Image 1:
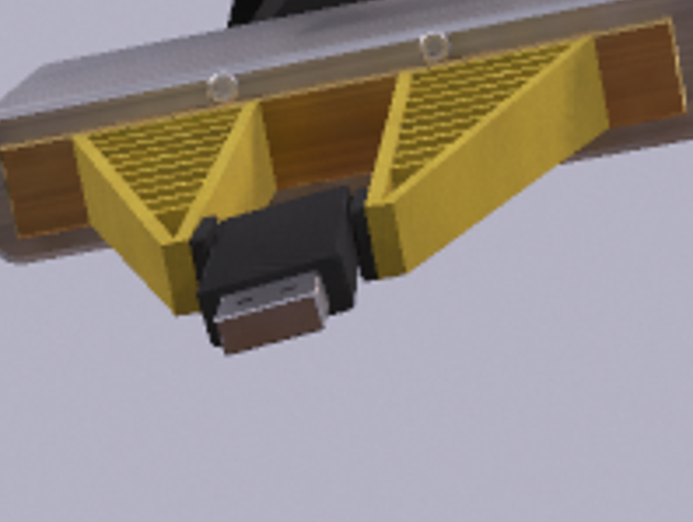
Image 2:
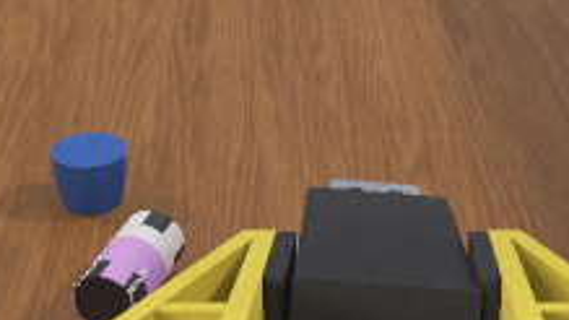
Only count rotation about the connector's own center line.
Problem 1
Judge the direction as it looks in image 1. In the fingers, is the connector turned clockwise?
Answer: No
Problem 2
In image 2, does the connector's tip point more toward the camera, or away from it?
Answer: Away
